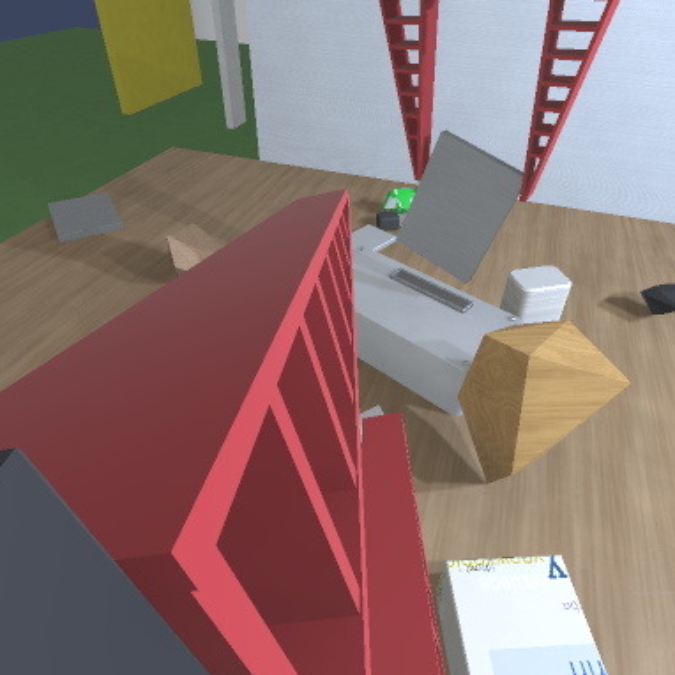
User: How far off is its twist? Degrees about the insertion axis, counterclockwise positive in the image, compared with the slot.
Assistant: +8

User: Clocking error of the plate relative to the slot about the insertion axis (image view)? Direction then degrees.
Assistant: CCW 8 deg

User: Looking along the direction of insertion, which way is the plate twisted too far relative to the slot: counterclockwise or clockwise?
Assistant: counterclockwise

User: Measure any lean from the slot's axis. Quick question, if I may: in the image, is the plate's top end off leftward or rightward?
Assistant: It is off 16° rightward.

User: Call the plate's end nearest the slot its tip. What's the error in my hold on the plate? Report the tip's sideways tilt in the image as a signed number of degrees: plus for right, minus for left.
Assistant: -16°

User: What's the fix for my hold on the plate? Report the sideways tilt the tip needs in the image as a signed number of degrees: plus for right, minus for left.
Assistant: 16°
